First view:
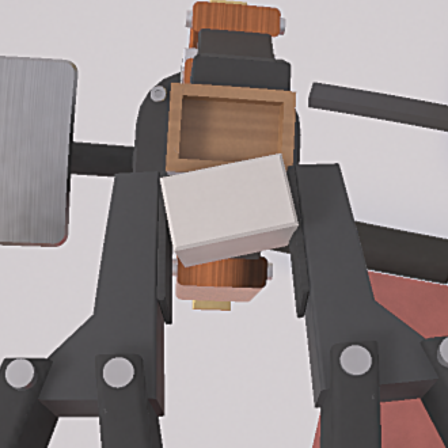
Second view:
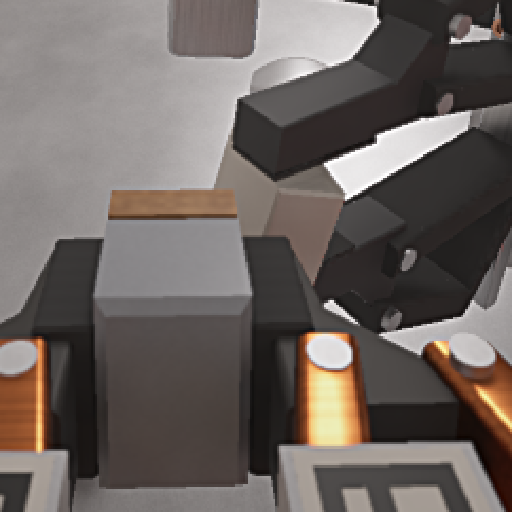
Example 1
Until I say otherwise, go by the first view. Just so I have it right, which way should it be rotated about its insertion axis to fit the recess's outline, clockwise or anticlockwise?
Clockwise
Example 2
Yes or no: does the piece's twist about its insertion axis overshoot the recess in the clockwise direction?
No
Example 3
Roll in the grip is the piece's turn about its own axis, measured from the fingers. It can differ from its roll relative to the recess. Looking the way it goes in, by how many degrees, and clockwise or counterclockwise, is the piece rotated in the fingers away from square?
It's rotated 9° counterclockwise away from square.
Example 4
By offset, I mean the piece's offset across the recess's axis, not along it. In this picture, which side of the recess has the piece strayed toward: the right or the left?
It has strayed toward the left.
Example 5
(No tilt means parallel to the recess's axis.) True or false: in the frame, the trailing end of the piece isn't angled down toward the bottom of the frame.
True
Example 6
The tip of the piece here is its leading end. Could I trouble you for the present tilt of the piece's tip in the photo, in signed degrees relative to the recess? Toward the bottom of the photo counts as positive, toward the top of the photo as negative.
+13°
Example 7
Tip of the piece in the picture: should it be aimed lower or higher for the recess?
higher
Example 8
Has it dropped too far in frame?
Yes
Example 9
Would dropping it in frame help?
No
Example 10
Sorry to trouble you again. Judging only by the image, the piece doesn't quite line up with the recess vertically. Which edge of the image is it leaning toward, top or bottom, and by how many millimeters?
Bottom, 19.2 mm
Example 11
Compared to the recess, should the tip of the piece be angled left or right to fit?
Left.
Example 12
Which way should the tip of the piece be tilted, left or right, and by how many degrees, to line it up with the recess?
Left, 6 degrees
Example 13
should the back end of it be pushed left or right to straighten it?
right
